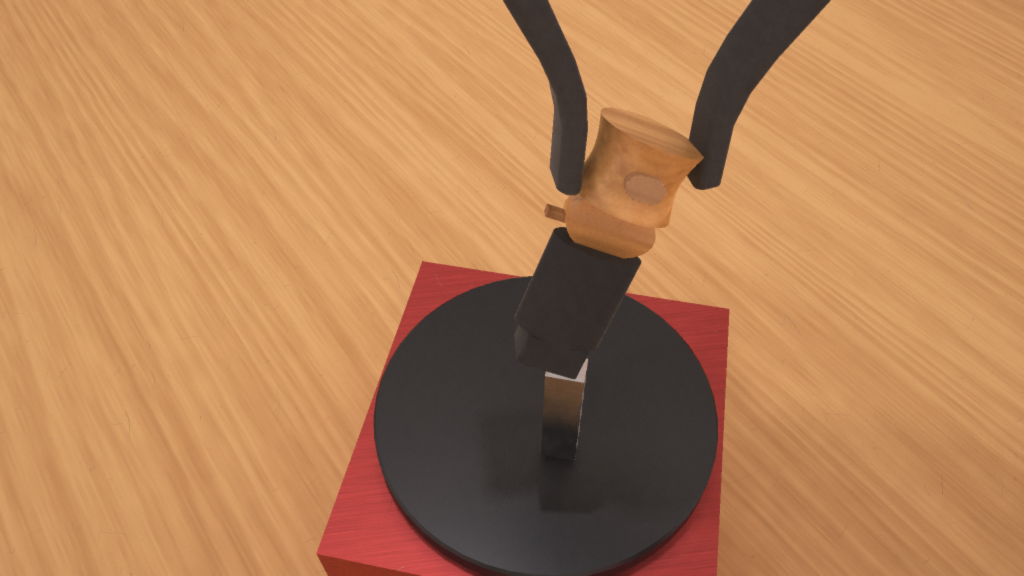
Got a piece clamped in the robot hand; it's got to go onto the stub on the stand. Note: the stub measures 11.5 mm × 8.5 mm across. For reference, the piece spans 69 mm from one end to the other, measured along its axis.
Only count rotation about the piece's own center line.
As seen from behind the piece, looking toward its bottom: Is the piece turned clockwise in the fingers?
Yes
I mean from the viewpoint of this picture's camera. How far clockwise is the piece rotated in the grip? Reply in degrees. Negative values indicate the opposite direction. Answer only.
6
